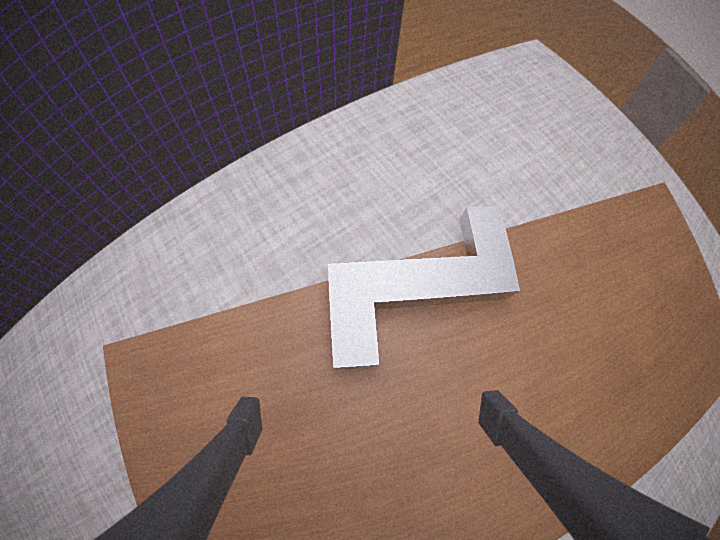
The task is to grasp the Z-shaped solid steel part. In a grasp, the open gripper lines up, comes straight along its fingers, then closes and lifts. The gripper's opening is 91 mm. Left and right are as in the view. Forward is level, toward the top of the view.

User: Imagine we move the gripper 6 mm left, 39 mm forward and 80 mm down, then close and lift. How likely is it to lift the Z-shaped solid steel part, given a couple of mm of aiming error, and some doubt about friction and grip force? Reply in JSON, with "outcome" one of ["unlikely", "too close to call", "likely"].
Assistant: {"outcome": "unlikely"}

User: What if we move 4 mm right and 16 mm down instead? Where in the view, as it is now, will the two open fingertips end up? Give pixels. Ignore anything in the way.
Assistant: (278, 413) and (474, 406)

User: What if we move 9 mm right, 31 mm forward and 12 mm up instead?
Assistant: (279, 337) and (506, 332)
